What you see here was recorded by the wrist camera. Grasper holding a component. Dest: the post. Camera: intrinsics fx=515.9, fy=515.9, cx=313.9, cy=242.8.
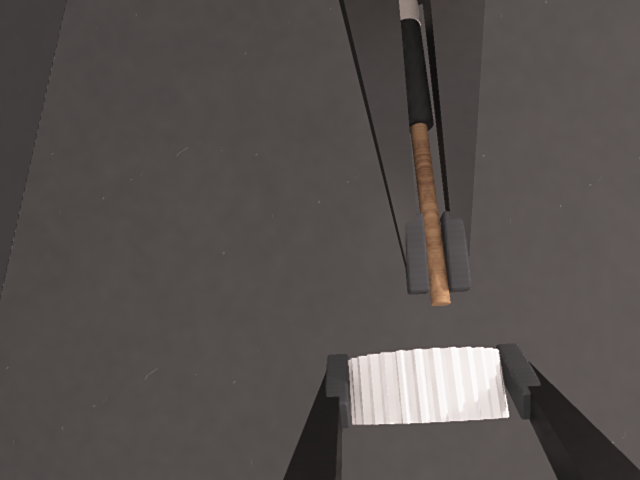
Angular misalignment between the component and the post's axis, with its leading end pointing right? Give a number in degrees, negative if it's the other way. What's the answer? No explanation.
0

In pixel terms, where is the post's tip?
(440, 304)

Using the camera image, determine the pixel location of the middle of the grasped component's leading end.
(421, 356)

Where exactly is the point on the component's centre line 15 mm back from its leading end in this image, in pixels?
(427, 407)

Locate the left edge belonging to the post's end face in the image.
(431, 305)

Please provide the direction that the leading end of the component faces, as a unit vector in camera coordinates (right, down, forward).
[-0.05, -0.95, 0.31]

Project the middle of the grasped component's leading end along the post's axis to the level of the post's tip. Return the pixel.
(415, 306)

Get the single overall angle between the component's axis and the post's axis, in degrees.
0°
